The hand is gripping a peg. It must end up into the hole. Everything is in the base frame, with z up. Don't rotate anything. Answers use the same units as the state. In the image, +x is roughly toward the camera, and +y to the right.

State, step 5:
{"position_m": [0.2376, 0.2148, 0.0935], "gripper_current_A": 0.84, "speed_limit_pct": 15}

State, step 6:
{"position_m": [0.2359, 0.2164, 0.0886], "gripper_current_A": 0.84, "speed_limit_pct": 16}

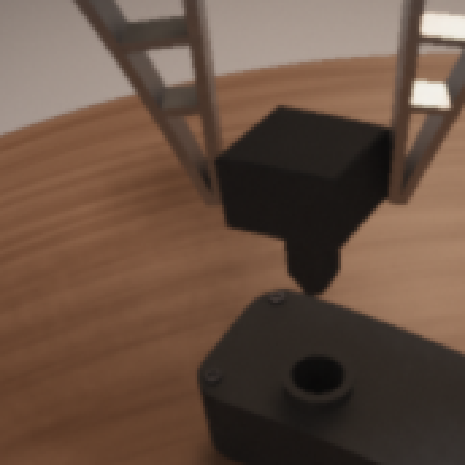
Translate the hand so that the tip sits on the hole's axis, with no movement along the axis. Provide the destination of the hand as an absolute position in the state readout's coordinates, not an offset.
[0.2330, 0.2176, 0.0886]
